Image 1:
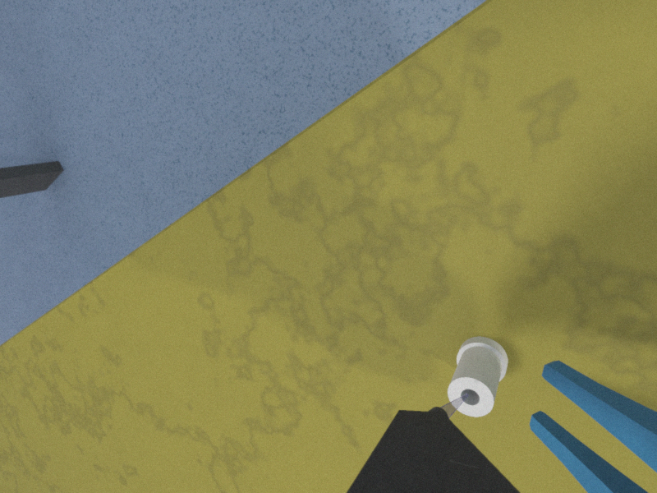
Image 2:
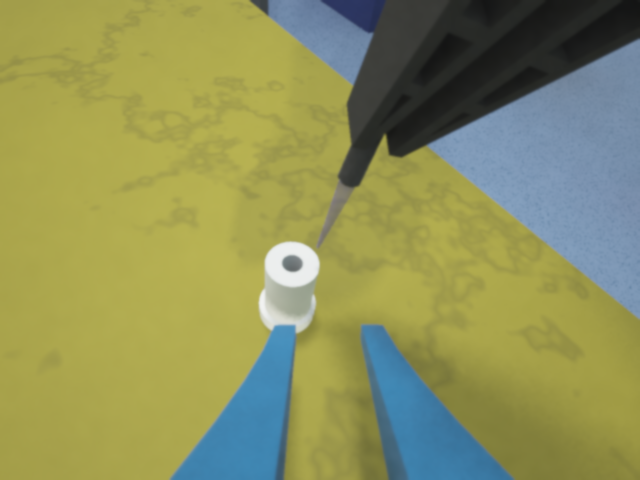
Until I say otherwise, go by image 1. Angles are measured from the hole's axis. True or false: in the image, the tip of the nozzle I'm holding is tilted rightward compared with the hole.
True

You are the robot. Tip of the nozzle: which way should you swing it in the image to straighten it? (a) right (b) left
b

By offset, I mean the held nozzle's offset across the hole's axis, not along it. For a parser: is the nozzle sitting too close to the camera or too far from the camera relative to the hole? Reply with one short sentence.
It is too close to the camera.

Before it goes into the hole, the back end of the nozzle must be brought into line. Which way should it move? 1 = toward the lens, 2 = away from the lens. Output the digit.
2

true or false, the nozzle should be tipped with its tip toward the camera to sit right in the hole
true
